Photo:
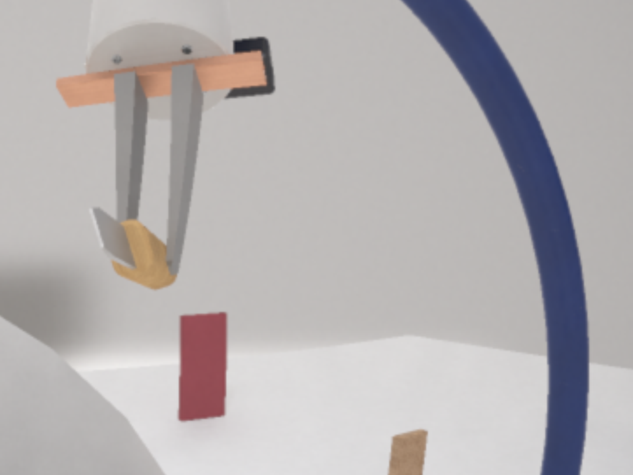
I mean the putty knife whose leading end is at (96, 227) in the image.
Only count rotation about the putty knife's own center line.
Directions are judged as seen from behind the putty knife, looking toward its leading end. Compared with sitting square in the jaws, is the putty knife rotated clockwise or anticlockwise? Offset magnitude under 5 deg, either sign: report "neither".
Clockwise
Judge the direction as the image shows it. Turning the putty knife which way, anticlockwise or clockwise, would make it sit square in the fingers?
Clockwise
